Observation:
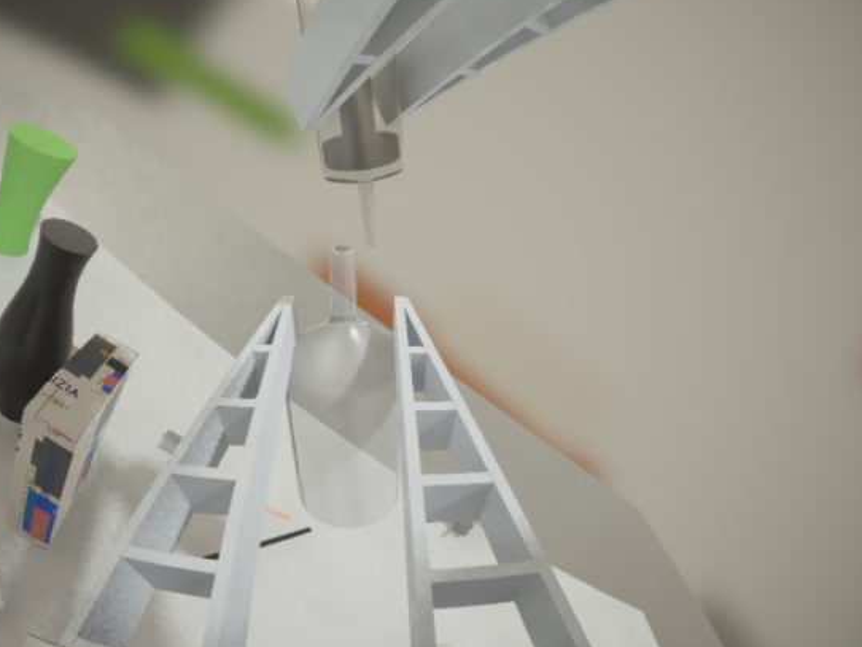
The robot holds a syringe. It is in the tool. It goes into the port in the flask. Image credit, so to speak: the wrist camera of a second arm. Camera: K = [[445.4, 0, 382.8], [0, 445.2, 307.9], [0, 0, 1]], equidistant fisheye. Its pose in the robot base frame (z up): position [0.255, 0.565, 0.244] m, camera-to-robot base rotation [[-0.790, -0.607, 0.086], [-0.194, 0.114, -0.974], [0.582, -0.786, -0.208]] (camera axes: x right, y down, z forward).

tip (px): (372, 244)
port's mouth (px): (342, 248)
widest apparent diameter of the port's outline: 17 px
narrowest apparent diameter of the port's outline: 6 px
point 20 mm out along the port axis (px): (341, 185)
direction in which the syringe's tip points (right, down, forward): [0.10, 0.82, 0.57]
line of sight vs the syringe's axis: 63.6°
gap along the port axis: 1.3 mm
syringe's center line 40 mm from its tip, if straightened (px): (374, 114)
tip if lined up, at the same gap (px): (342, 244)
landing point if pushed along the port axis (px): (372, 248)
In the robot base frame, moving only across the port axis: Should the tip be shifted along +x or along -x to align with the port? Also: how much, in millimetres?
+x, 7.4 mm
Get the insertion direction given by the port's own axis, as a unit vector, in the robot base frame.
[-0.48, -0.34, -0.81]
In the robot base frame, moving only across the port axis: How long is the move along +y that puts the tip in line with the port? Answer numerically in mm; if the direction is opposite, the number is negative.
2.4
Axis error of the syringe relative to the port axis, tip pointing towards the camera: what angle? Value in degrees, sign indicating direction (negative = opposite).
-7.4
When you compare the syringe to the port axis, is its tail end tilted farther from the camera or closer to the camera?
closer
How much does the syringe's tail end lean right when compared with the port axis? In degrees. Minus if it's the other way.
-7.1
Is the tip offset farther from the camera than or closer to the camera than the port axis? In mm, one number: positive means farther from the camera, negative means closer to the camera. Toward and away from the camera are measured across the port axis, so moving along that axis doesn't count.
0.0
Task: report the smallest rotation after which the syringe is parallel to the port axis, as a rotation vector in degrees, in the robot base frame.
[9, -5, -3]
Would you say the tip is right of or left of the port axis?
right
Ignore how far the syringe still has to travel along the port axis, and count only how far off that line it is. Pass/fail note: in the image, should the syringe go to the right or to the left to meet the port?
To the left
